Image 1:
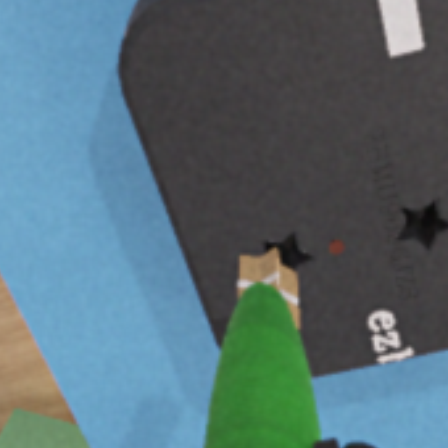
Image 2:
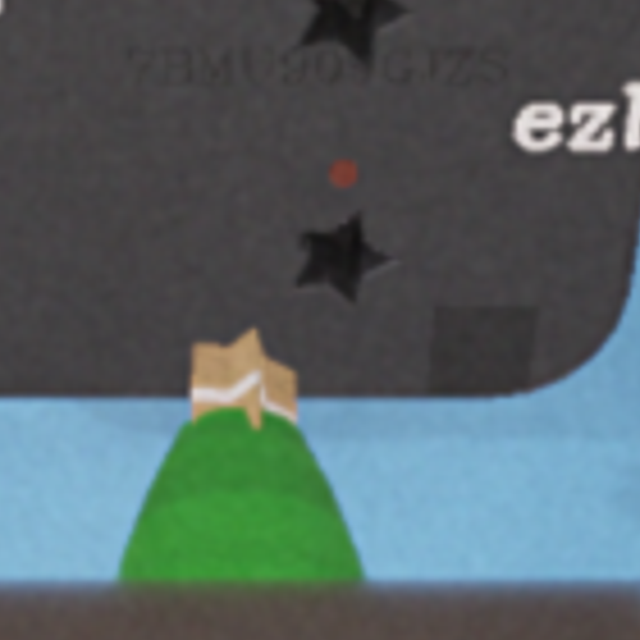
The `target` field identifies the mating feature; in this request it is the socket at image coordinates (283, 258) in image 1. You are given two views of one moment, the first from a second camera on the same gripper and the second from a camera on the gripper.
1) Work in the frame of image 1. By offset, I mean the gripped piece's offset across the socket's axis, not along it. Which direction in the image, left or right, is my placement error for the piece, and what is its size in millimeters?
Left, 2.4 mm

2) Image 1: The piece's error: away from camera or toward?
Toward the camera.

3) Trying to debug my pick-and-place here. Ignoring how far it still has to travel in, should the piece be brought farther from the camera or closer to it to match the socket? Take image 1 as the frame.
Farther

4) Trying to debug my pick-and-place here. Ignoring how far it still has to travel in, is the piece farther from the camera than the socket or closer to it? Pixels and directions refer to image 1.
Closer
